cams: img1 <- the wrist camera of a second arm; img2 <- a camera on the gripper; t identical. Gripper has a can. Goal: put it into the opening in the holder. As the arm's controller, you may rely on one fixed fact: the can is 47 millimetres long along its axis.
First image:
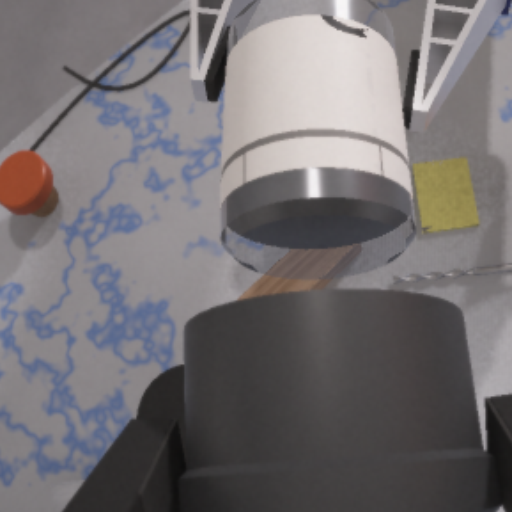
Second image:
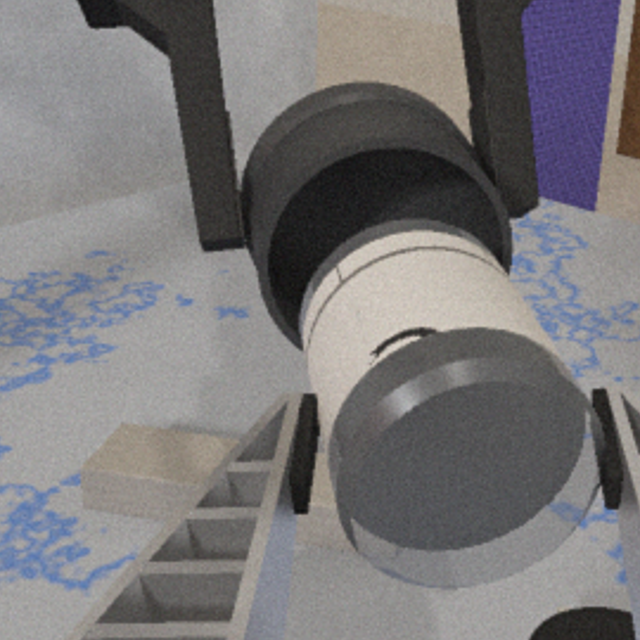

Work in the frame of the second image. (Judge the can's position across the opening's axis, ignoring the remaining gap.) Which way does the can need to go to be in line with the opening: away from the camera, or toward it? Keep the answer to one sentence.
It needs to go toward the camera.

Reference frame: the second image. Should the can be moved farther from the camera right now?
No

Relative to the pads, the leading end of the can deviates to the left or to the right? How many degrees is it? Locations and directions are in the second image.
left, 12.7°

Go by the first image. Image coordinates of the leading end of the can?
[319, 251]

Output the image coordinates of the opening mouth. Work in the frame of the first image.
[324, 332]

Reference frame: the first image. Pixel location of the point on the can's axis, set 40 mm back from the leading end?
[311, 61]

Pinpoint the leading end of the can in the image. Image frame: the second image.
[404, 312]

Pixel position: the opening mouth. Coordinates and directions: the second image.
[388, 261]

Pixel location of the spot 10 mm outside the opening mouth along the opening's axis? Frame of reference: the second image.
[399, 286]

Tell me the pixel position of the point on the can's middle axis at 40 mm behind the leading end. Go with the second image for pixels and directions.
[464, 455]

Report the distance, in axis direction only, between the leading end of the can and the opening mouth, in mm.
15 mm

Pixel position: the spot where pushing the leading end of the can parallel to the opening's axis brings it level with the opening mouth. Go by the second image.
[388, 273]

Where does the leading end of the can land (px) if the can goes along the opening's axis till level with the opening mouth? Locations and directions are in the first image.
[325, 335]
